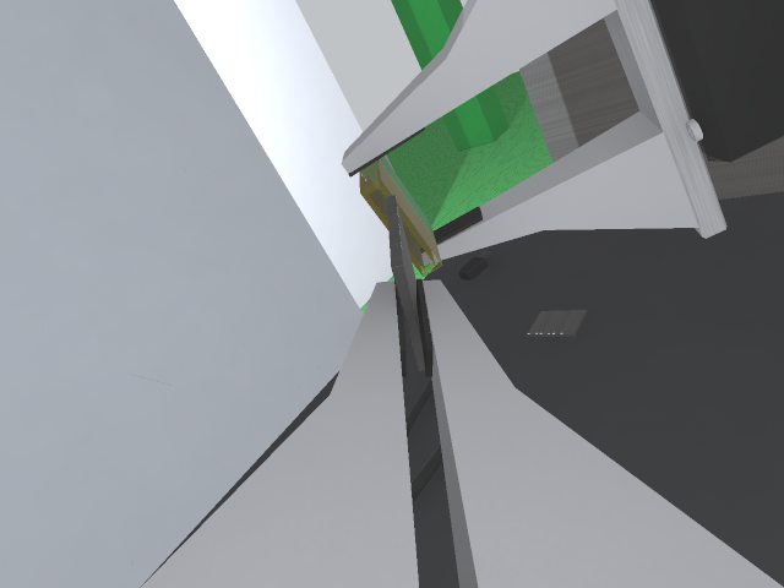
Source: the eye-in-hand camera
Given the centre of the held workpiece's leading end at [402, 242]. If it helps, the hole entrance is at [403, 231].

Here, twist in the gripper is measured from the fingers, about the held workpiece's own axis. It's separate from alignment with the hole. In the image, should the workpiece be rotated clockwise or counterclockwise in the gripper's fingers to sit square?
clockwise
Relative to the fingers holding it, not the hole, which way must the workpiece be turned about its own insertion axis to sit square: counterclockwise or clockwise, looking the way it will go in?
Clockwise
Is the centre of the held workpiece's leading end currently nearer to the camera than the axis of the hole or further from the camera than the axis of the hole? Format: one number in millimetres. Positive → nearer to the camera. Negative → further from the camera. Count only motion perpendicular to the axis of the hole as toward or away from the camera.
-0.9
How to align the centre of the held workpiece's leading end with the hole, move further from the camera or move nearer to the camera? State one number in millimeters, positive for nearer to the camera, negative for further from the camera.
0.9
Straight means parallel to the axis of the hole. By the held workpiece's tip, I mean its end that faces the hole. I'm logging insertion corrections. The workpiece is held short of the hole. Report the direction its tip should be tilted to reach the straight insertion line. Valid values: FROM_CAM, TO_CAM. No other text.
TO_CAM
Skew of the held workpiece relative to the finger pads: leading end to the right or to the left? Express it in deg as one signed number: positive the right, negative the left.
0
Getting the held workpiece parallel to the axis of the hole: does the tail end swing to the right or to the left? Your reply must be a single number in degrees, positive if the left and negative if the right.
-1
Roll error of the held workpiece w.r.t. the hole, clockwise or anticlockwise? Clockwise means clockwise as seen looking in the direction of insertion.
Clockwise
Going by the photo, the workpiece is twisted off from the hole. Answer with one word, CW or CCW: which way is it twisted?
CW
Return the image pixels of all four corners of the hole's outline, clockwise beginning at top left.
[368, 195], [379, 188], [435, 265], [425, 271]
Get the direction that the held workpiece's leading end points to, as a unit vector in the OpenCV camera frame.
[-0.03, -0.53, 0.84]
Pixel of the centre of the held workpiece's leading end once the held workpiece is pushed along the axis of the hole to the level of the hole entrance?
[401, 235]
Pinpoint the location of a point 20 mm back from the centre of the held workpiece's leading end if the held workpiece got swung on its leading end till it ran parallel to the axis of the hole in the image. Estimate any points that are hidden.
[410, 289]
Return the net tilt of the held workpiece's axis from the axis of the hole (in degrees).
2°
